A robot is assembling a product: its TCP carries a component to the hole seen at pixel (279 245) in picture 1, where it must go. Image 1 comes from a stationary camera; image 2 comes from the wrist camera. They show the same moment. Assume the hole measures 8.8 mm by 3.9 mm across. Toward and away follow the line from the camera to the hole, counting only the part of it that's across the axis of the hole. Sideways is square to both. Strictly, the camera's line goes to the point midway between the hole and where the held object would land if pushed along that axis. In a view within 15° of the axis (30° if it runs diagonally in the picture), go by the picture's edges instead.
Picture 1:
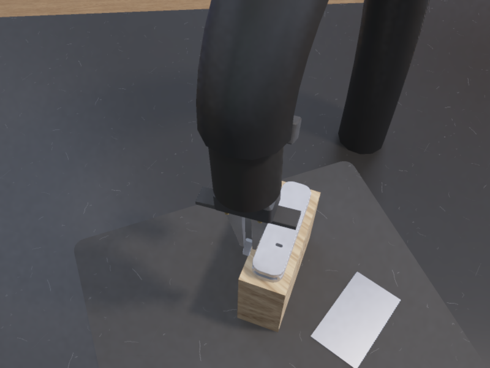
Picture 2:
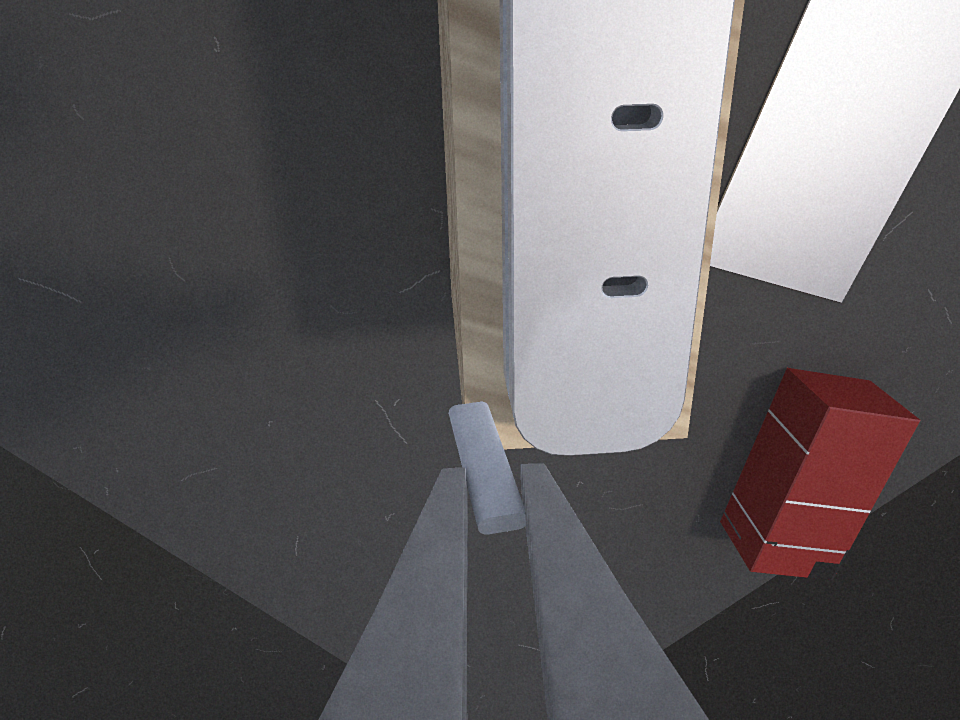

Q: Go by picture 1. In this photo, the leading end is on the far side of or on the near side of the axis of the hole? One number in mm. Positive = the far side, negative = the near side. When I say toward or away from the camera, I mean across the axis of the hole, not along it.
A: -16.9
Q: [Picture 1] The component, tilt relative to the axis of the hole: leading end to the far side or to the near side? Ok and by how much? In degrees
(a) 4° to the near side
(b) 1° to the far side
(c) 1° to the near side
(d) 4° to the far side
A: d
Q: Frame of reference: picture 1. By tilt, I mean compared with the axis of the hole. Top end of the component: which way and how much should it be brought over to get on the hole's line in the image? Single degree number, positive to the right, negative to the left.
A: -5°
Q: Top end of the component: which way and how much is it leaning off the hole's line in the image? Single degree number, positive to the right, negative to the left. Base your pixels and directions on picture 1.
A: 5°
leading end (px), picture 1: (246, 253)
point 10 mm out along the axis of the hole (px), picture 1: (279, 240)
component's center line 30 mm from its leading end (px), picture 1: (249, 242)
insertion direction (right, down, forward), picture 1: [-0.02, 0.60, 0.80]
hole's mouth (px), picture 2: (624, 286)
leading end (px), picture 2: (468, 410)
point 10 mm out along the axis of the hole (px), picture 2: (639, 305)
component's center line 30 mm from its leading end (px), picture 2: (497, 505)
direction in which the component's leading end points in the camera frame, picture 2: [-0.18, -0.47, 0.86]
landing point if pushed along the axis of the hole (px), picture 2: (468, 406)
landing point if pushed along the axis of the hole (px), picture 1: (246, 254)
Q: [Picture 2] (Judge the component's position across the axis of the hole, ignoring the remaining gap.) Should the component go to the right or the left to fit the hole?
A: It should go to the right.
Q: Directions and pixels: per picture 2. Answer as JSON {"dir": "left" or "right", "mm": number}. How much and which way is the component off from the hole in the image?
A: {"dir": "left", "mm": 38.1}
